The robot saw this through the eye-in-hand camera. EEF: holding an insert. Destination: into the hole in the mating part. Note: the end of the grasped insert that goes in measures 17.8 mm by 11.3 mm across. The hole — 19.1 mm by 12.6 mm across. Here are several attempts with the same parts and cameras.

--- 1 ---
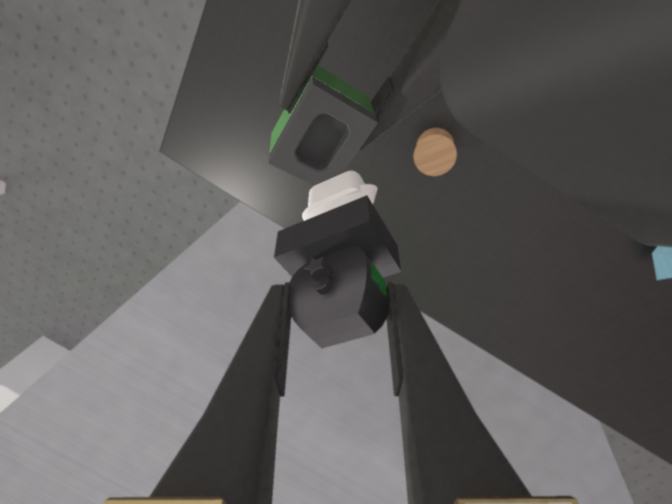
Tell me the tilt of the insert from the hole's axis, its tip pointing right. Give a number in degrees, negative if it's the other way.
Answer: 5
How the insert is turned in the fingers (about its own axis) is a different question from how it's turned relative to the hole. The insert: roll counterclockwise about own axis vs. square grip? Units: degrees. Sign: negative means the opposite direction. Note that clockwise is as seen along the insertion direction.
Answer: 28
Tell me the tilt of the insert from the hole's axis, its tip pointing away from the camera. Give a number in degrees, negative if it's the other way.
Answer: -4
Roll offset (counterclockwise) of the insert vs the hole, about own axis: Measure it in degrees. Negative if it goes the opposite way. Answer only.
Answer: -30

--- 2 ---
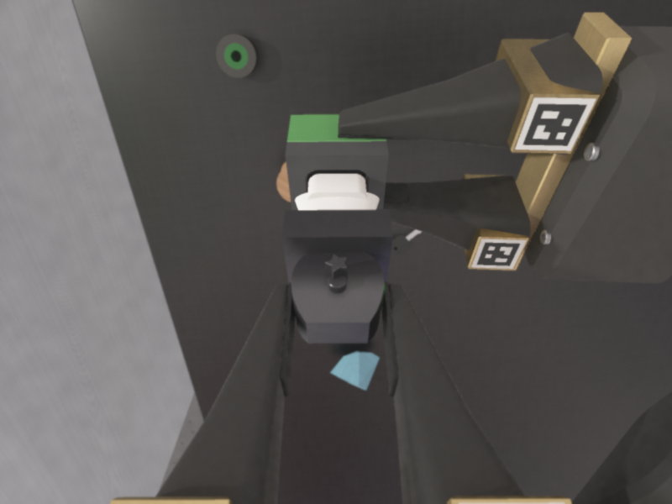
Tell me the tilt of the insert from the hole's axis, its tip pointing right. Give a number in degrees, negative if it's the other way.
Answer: 0
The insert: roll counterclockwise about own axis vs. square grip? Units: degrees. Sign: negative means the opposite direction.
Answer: 0
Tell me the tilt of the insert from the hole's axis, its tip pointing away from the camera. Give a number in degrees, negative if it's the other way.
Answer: 0
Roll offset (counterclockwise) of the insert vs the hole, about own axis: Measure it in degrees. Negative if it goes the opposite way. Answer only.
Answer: 0

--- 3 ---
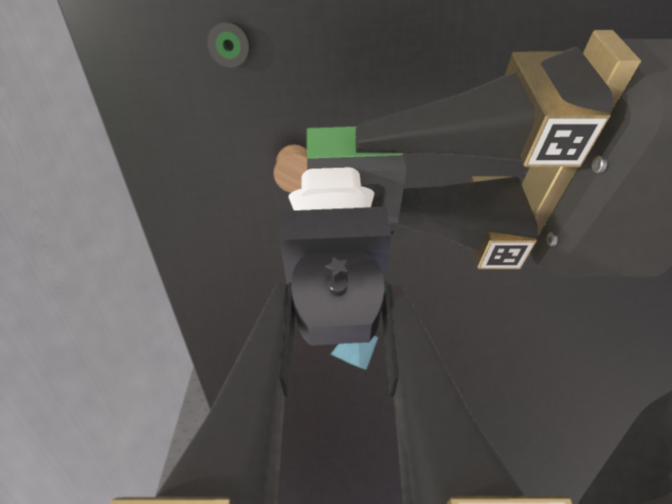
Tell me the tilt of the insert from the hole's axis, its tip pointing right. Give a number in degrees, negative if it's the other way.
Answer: 0
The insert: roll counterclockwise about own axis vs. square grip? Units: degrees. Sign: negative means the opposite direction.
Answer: 0
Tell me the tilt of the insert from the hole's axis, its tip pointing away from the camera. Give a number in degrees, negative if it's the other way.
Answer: 0
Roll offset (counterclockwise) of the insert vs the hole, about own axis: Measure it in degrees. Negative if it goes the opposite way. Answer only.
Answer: 0

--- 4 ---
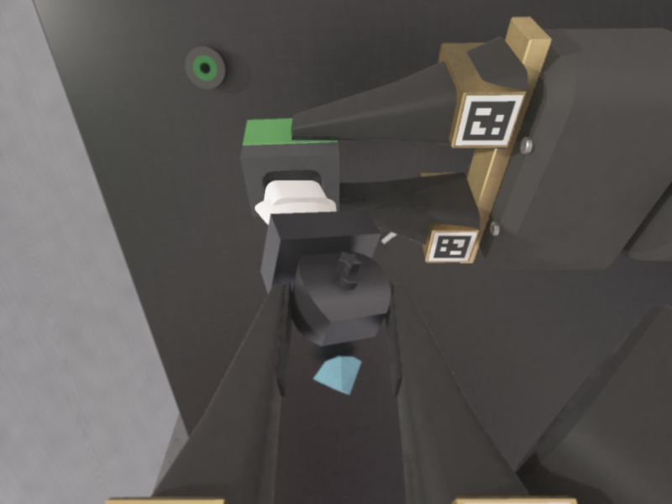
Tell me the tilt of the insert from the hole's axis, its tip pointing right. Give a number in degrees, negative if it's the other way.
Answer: -17
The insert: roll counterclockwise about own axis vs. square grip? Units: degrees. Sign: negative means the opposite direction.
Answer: -15
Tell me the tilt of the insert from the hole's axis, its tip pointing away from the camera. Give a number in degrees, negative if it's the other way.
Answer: 2
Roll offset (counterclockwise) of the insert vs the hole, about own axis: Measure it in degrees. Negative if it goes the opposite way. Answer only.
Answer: -15
